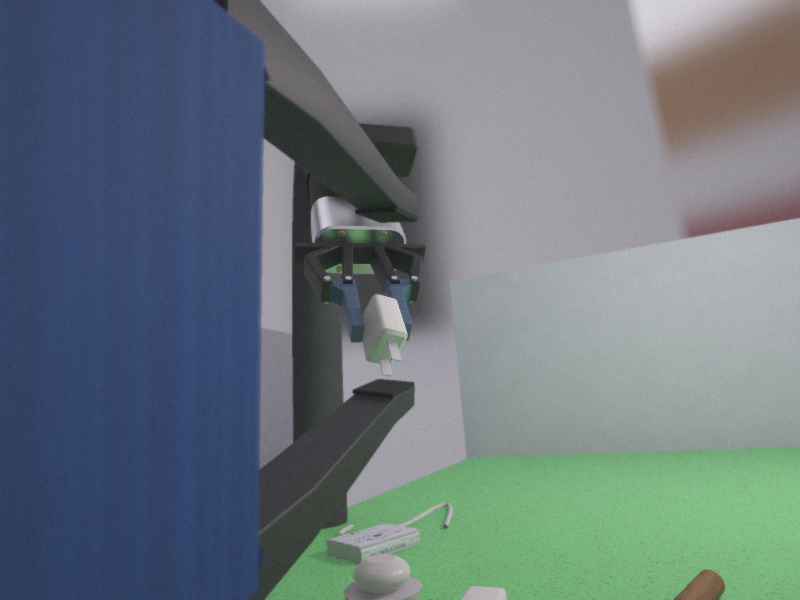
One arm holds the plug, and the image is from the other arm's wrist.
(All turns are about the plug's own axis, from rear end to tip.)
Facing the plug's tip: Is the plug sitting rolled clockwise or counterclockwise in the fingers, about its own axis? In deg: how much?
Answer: clockwise, 18 deg

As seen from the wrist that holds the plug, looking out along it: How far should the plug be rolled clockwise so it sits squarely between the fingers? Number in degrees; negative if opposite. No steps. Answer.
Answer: 18
